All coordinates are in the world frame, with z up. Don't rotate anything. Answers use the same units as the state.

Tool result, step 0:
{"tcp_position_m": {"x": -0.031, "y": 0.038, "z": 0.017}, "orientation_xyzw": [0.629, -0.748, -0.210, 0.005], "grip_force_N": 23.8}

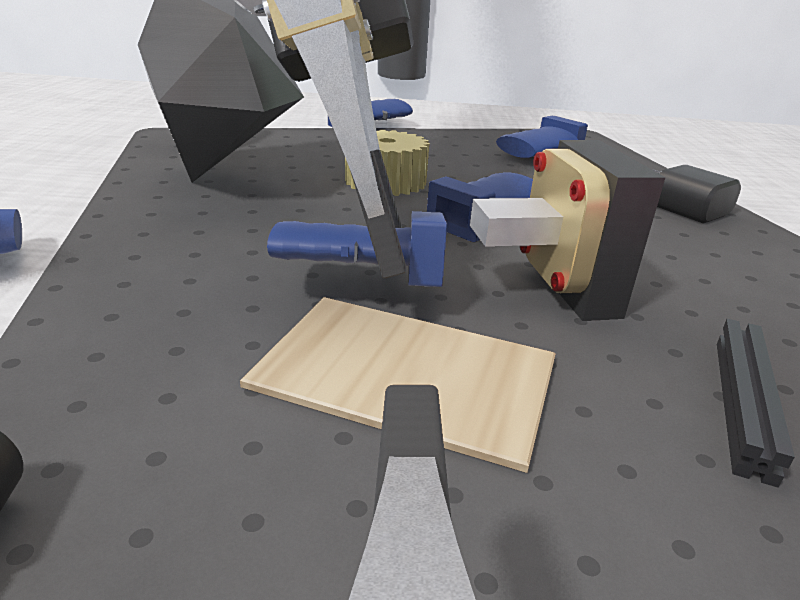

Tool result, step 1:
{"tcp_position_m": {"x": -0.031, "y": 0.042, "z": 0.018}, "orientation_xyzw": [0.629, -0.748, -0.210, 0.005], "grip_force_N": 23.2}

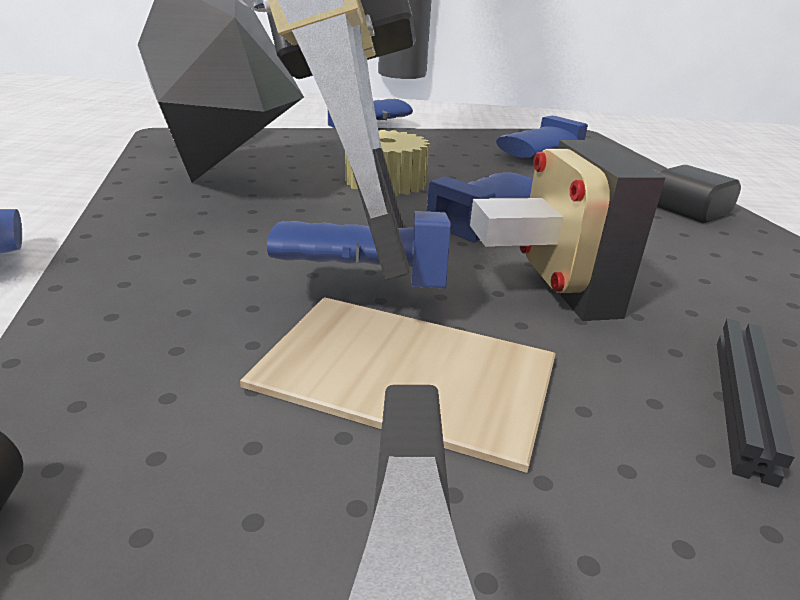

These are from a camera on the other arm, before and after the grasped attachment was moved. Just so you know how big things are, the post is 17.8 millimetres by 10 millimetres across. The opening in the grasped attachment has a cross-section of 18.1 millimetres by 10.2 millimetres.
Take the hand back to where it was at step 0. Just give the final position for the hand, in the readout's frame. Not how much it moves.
{"x": -0.031, "y": 0.038, "z": 0.017}
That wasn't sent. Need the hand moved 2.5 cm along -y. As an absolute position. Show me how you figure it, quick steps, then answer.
Now at {"x": -0.031, "y": 0.042, "z": 0.018}
Move by {"x": 0.000, "y": -0.025, "z": 0.000}
x: -0.031 + 0.000 = -0.031
y: 0.042 - 0.025 = 0.017
z: 0.018 + 0.000 = 0.018
Answer: {"x": -0.031, "y": 0.017, "z": 0.018}
